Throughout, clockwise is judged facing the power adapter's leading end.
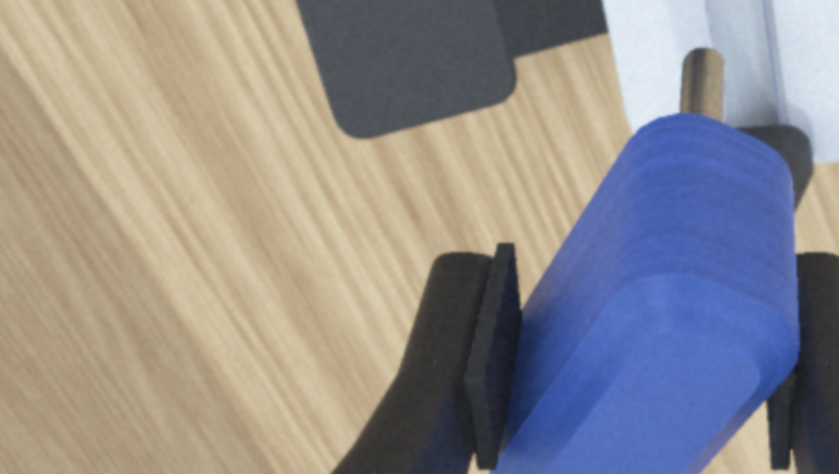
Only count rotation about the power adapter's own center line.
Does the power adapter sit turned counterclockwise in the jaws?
Yes
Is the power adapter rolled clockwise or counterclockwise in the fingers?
Counterclockwise
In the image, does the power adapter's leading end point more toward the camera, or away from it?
Away
